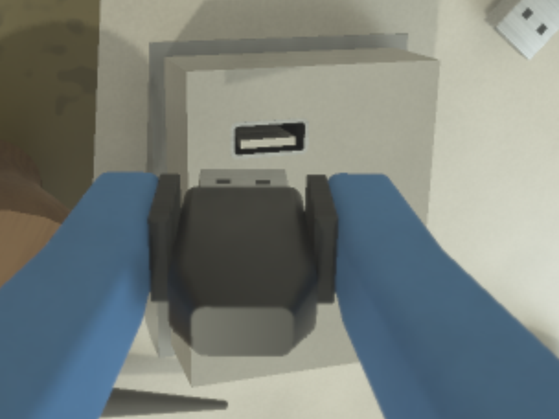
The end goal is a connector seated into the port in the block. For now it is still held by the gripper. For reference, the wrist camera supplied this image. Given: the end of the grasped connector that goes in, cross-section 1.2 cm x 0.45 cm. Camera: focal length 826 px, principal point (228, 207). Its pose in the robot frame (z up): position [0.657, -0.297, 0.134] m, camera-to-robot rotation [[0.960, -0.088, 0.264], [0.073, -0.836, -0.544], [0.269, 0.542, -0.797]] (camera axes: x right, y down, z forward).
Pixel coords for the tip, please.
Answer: (243, 183)
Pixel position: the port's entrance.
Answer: (270, 138)
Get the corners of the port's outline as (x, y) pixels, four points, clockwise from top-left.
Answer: (234, 126), (305, 122), (304, 150), (234, 155)
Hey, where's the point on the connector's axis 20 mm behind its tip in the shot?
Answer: (242, 240)
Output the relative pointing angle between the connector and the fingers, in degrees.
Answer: 0
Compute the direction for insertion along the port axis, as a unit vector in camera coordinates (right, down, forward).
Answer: [-0.28, -0.30, 0.91]
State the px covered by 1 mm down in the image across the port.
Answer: 5.8
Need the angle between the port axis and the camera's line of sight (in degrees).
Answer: 23
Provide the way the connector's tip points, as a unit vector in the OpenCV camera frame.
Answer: [0.02, -0.36, 0.93]
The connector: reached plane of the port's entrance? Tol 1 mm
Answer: No
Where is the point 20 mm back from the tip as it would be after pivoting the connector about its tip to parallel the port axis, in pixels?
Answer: (292, 230)
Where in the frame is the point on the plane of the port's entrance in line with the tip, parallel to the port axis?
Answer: (206, 148)
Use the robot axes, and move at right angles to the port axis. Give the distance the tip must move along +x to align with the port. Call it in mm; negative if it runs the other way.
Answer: 11.0
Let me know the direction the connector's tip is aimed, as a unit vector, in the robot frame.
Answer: [0.30, -0.20, -0.93]
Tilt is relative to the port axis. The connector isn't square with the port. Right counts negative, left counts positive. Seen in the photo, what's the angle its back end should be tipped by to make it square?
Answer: -17°
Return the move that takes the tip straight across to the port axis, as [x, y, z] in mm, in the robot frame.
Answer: [11.0, 0.9, -0.3]
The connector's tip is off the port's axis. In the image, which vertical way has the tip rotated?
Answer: Up
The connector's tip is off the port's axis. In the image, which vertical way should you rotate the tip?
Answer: Down
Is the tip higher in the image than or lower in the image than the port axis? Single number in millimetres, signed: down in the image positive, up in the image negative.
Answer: 1.0
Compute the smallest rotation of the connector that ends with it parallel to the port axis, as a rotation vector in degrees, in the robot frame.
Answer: [-3, 17, -5]
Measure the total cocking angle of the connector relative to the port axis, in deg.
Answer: 17
